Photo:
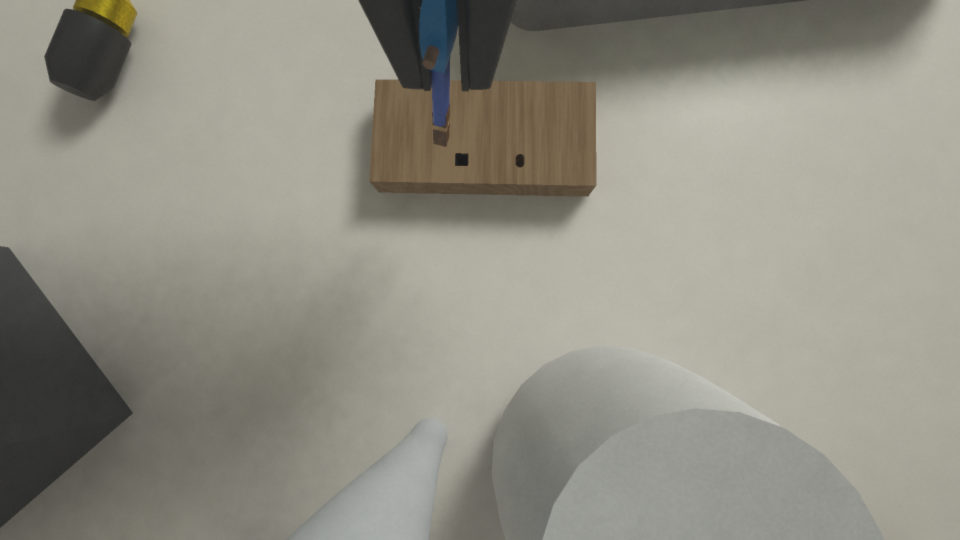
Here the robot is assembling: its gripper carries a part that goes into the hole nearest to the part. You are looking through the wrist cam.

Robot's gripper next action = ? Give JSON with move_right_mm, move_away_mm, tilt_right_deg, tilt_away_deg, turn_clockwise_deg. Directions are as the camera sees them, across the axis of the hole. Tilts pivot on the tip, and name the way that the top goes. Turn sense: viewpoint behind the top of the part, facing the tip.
{"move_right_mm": 4.6, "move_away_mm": 1.1, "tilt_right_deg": -8, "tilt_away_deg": -8, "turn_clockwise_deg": -12}
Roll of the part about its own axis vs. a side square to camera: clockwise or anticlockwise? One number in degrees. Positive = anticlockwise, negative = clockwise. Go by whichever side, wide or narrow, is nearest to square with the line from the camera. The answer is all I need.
-15
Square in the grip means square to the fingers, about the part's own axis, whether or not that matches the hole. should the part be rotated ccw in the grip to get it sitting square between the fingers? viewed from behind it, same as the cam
yes
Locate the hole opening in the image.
x=461, y=159
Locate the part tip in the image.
x=441, y=140
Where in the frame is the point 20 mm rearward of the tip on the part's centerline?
x=441, y=93
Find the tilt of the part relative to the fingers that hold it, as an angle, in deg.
18
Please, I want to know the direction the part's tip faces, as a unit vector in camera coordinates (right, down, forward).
[-0.08, 0.29, 0.96]
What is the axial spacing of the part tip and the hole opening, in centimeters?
2.07
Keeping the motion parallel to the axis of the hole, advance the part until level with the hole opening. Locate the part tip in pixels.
x=448, y=166
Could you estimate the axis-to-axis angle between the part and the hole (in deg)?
12
